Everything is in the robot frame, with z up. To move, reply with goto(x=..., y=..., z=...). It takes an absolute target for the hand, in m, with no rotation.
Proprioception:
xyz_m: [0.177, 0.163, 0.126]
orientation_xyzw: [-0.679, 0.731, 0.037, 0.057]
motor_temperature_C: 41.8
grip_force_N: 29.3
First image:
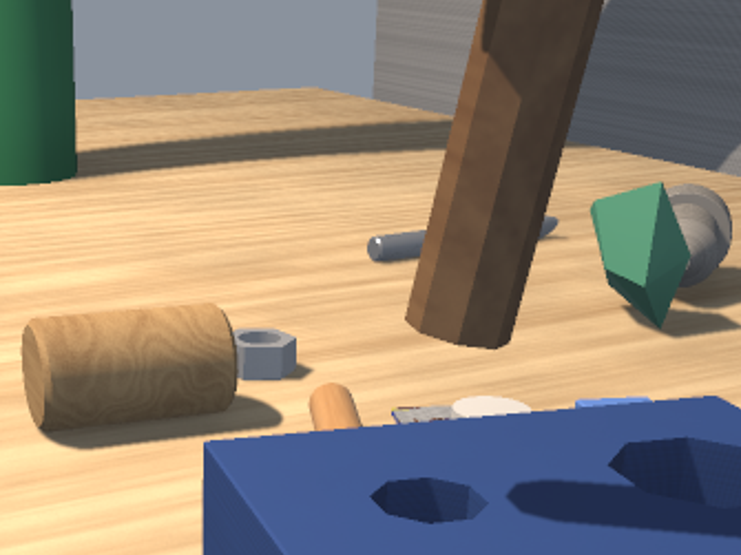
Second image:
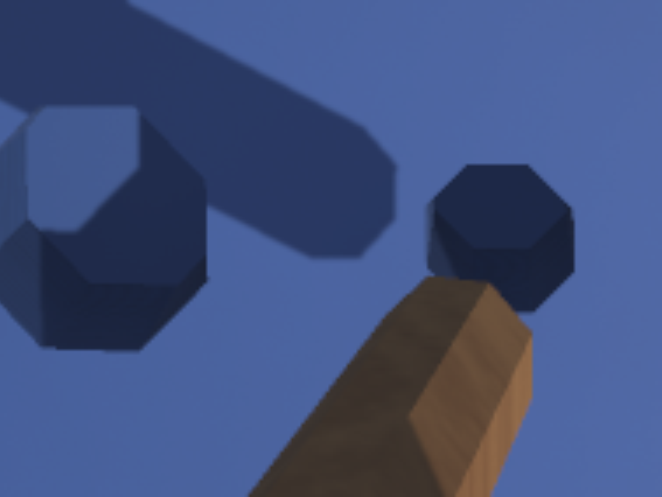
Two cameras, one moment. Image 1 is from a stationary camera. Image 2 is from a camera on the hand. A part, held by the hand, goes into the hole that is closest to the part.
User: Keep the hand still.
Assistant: goto(x=0.177, y=0.163, z=0.126)
